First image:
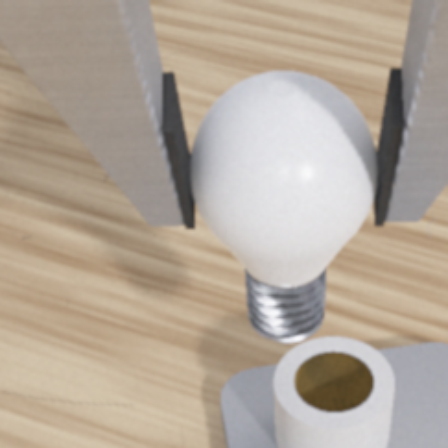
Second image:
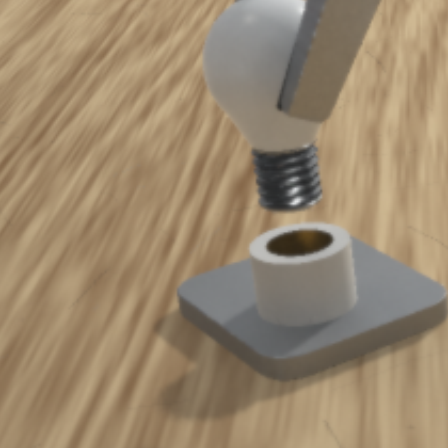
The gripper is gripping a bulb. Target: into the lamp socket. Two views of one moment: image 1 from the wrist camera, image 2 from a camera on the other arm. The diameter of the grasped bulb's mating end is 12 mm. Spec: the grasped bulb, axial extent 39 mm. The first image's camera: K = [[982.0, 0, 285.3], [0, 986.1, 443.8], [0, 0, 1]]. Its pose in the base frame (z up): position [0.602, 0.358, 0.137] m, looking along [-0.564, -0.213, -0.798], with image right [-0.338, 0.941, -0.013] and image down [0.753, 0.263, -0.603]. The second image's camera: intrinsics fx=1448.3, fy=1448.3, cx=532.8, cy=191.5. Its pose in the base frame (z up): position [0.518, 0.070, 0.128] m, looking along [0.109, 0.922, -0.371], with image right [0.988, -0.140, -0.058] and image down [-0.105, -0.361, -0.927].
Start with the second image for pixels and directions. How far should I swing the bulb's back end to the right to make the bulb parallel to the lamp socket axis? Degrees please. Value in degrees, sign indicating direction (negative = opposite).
0

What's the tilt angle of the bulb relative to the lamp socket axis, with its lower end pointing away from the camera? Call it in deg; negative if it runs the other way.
0

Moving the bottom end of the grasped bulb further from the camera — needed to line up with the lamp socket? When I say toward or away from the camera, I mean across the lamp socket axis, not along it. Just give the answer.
Yes

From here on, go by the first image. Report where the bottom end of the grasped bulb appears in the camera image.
[286, 316]

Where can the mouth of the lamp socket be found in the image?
[334, 381]

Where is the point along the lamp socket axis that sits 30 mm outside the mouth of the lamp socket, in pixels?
[340, 235]

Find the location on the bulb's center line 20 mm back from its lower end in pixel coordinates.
[284, 211]

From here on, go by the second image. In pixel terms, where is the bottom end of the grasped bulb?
[291, 201]

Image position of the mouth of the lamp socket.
[299, 242]

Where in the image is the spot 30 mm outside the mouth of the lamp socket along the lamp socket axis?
[280, 93]

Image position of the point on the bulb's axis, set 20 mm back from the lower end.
[277, 97]

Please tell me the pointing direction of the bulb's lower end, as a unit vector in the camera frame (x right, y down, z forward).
[0.06, 0.93, 0.37]

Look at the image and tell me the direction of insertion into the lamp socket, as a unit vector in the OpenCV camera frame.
[0.06, 0.93, 0.37]

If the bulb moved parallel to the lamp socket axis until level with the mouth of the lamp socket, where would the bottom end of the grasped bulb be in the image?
[298, 259]

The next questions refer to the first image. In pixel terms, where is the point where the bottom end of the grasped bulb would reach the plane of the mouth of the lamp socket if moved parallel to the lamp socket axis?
[287, 368]

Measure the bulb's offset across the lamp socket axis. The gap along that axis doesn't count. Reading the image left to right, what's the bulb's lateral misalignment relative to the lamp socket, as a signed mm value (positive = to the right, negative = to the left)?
-7.5 mm
